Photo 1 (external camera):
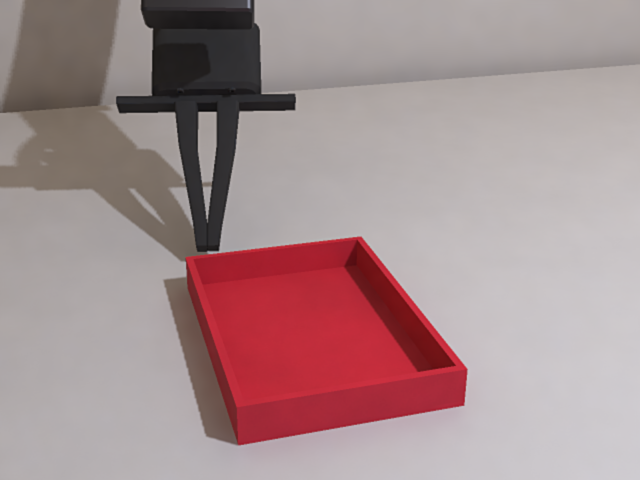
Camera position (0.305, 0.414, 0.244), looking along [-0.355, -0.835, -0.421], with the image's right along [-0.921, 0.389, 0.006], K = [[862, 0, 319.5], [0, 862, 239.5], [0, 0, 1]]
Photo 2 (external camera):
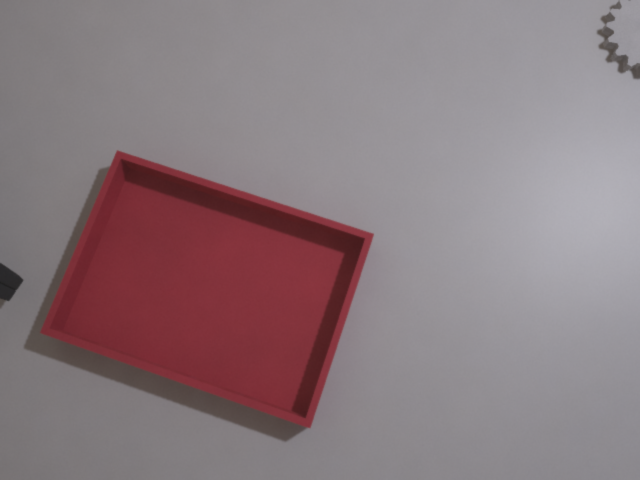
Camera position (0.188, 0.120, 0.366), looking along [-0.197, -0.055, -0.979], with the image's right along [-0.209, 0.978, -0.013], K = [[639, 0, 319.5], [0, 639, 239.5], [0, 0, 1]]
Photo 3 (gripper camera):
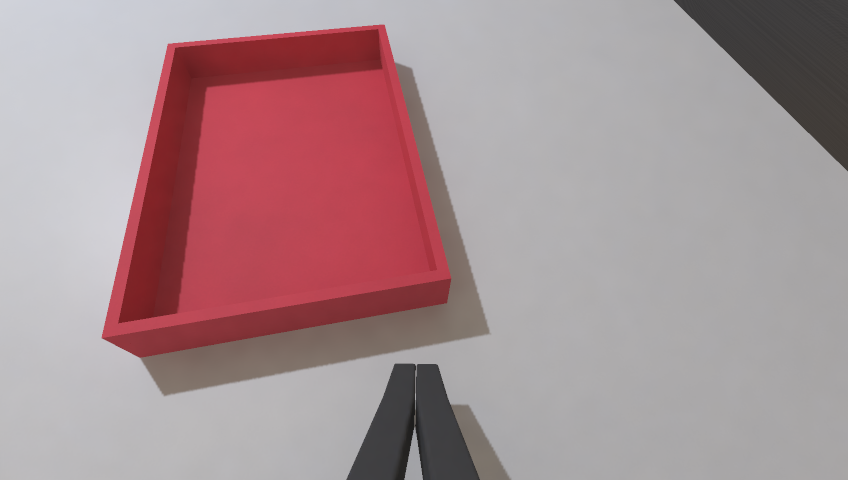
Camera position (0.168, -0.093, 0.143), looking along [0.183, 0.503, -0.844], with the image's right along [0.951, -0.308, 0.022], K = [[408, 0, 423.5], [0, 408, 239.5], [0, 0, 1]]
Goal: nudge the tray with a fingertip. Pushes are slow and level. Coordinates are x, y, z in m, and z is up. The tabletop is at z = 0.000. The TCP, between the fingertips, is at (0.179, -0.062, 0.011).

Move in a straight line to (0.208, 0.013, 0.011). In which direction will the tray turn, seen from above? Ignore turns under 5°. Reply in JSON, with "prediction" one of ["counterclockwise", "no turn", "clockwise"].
{"prediction": "counterclockwise"}

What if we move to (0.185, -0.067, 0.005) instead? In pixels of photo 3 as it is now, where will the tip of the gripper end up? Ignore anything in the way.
(438, 390)

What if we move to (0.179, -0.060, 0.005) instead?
(413, 376)
